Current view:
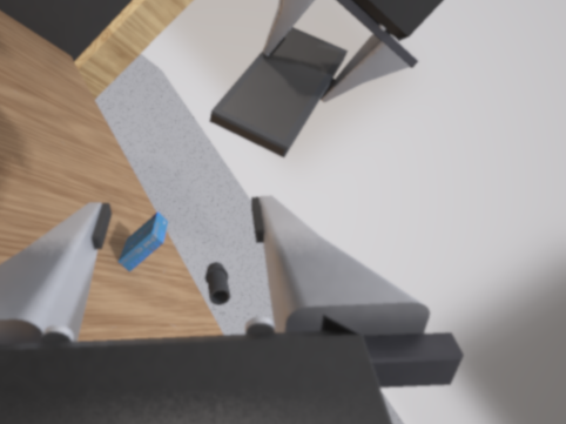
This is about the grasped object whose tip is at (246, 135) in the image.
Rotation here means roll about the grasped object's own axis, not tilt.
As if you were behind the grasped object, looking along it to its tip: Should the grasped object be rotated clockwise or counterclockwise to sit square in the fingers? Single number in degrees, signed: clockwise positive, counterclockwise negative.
-25

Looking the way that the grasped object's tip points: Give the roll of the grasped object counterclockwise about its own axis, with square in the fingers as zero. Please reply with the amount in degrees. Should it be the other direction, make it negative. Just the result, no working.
-25

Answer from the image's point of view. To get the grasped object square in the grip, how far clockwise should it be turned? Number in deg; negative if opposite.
25

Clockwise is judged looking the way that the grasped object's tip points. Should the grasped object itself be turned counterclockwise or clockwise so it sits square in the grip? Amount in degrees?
counterclockwise, 25°
